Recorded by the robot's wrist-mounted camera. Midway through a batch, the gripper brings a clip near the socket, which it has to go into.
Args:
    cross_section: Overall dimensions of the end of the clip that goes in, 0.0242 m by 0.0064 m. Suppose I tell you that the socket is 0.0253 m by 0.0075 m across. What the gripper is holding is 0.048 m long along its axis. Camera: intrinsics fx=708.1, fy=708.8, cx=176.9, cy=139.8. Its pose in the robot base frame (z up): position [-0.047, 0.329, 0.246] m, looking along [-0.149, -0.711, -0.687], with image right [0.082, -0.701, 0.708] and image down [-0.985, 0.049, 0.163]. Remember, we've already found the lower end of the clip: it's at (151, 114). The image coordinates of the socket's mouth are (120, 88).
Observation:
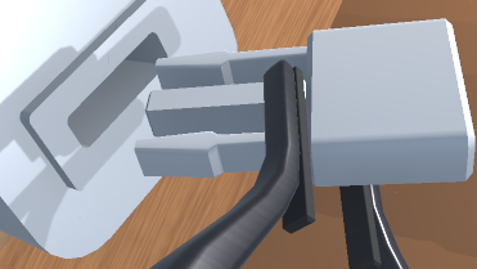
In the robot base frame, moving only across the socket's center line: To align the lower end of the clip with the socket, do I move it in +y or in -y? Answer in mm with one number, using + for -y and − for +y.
3.9
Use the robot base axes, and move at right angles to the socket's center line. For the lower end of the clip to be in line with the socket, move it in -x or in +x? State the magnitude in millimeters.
+x, 2.9 mm
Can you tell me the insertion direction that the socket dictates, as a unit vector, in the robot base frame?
[0.00, 0.00, -1.00]
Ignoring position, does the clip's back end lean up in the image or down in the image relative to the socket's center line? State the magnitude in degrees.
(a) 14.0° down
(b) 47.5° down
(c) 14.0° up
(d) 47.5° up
c
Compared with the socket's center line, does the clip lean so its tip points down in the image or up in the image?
down
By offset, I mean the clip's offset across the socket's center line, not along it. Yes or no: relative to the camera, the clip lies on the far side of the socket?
No
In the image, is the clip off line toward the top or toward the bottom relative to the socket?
Toward the bottom
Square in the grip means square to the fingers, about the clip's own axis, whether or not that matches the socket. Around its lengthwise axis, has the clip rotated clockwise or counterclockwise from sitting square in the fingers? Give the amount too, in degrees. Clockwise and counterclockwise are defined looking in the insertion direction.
clockwise, 5.0°
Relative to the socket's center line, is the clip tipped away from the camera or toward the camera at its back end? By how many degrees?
away, 28.7°
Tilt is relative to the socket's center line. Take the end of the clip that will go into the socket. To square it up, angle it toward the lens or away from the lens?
Away from the lens
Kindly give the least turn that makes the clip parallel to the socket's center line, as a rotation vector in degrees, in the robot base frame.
[-30, -10, 0]
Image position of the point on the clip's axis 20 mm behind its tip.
(272, 107)
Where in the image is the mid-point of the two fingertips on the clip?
(317, 97)
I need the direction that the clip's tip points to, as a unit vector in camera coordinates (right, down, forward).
[-0.97, 0.05, 0.26]
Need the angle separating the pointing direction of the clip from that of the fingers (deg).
85.8°
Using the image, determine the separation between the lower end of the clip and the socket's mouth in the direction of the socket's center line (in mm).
12.5 mm
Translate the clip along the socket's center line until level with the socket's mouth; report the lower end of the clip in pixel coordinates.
(102, 105)
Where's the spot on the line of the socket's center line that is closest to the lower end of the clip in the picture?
(169, 97)
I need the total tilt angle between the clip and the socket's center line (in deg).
31.7°
